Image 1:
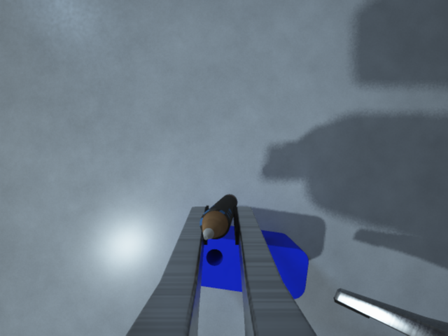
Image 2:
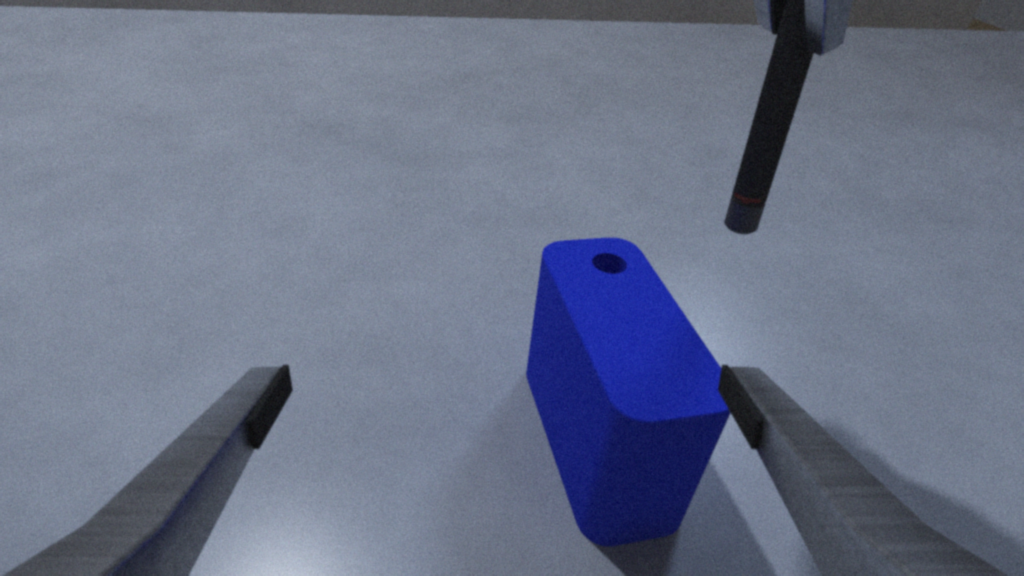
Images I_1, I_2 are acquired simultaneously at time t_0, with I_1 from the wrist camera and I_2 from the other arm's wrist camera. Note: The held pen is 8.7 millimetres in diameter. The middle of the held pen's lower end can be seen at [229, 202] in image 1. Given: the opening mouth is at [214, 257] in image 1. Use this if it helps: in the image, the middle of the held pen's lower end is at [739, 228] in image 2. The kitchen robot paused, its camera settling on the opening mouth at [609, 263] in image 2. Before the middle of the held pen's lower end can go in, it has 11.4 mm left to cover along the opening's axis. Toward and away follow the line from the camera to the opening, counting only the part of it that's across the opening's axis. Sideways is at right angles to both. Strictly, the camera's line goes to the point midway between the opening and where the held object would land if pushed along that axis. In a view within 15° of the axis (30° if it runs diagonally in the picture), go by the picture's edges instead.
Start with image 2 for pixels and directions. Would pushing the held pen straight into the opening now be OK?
Not yet. Tilt the held pen's back end 2 degrees right and 3 degrees closer to the camera, pivoting on its leading end. Move the held pen 30.3 mm left and 15.3 mm closer to the camera. Then guide it straight in.
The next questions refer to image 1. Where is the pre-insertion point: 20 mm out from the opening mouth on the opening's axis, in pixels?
[212, 268]
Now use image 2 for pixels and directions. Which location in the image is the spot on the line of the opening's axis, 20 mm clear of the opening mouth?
[623, 199]
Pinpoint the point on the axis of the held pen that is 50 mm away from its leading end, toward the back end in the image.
[798, 31]
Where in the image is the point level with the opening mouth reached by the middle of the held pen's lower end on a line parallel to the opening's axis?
[727, 262]
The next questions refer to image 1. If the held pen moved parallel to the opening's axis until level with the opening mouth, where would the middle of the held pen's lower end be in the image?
[229, 200]
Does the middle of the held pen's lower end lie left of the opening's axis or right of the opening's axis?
right
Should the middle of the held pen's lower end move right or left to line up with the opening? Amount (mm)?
left, 8.6 mm
